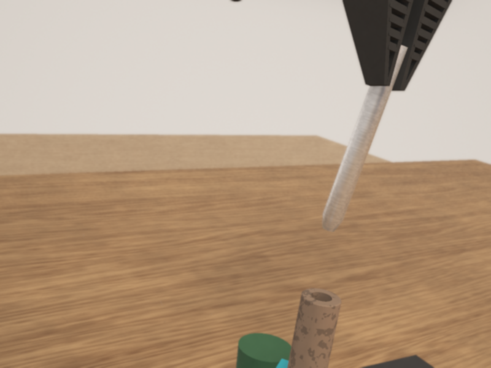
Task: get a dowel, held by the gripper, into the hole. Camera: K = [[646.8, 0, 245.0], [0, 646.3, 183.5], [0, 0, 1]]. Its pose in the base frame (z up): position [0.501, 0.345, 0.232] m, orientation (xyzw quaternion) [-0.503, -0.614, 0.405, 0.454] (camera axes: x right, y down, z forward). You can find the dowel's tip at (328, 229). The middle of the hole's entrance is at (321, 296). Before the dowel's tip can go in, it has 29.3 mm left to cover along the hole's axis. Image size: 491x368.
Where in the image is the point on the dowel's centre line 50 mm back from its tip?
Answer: (371, 112)
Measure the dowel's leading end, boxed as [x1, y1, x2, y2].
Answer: [322, 226, 334, 231]
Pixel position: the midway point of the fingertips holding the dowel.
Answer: (385, 87)
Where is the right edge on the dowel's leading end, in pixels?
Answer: (334, 231)
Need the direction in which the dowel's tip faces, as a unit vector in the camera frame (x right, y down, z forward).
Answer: [-0.31, 0.93, 0.22]
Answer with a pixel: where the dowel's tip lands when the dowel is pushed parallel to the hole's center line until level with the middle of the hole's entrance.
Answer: (315, 294)
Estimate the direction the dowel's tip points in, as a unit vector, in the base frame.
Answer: [0.04, -0.16, -0.99]
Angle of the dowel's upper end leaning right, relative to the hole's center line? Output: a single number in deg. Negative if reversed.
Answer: 8.8
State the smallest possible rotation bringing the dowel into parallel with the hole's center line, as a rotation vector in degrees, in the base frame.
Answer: [9, 2, 0]
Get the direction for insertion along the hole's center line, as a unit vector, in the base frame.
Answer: [0.00, 0.00, -1.00]
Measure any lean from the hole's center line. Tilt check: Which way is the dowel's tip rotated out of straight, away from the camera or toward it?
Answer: The tip is rotated 3.5° toward the camera.
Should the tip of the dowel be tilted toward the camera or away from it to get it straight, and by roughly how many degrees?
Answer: Away from the camera, 3.5°
